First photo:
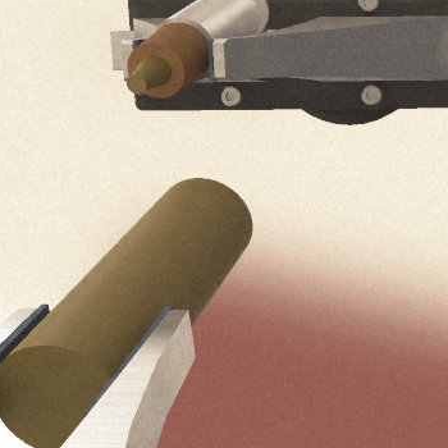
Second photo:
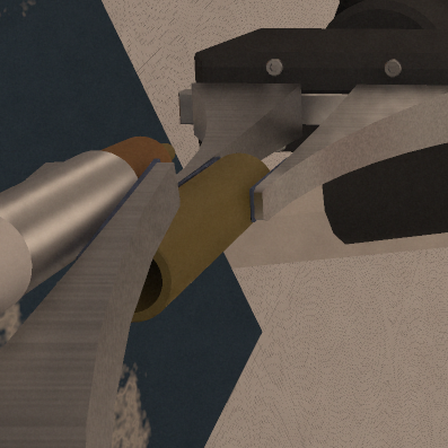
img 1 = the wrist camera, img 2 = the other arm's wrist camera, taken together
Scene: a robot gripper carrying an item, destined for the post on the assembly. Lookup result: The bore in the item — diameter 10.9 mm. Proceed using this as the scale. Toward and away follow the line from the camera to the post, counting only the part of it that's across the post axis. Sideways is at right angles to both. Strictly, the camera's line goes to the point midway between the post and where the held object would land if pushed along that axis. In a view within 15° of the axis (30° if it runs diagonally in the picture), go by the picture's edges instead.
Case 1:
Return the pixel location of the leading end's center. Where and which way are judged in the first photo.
(206, 221)

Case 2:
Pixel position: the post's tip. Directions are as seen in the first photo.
(136, 84)

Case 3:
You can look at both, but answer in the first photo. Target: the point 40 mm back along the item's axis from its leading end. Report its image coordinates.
(88, 364)

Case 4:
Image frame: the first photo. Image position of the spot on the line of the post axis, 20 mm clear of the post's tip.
(73, 130)

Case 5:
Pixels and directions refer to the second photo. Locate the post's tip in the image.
(165, 152)

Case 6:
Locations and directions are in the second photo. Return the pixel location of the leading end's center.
(127, 279)

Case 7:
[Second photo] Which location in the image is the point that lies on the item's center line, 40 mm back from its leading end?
(226, 198)

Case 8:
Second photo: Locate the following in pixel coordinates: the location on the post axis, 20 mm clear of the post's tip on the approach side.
(218, 121)

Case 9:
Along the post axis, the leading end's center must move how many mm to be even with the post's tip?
1.8 mm

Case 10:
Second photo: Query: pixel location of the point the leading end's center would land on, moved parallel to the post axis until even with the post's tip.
(122, 284)

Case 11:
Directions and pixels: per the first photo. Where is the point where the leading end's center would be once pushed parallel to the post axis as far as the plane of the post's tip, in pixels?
(209, 216)

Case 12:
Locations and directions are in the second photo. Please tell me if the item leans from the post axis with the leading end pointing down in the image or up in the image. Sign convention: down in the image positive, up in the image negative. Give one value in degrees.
0

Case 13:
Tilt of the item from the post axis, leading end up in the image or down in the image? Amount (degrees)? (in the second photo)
0 deg

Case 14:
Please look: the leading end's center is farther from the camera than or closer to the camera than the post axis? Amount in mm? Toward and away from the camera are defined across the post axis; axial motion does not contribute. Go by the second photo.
Farther, 18.5 mm

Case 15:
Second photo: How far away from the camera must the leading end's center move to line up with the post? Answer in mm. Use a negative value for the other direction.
-18.5

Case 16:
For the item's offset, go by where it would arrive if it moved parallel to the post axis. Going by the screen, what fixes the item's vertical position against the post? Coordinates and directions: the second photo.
Bring it higher

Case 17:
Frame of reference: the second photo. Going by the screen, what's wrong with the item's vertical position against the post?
It's low

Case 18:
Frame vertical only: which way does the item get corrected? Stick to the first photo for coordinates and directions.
Toward the top

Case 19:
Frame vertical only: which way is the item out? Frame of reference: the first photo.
Toward the bottom
